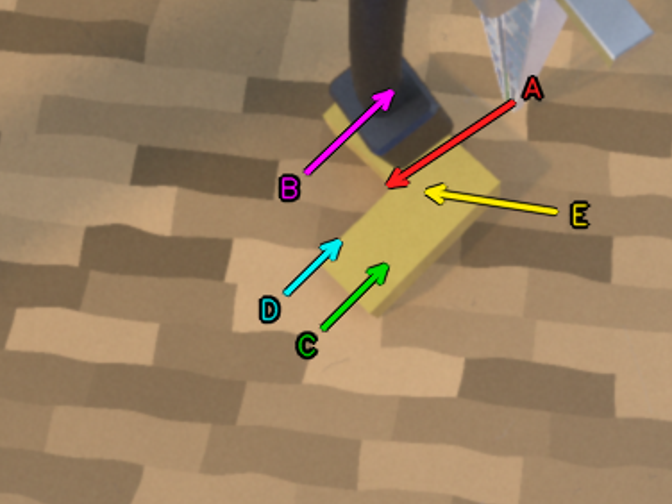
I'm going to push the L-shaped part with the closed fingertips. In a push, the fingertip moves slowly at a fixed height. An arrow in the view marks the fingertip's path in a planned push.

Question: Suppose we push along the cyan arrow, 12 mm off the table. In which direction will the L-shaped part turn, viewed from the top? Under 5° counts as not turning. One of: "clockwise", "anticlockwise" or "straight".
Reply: straight
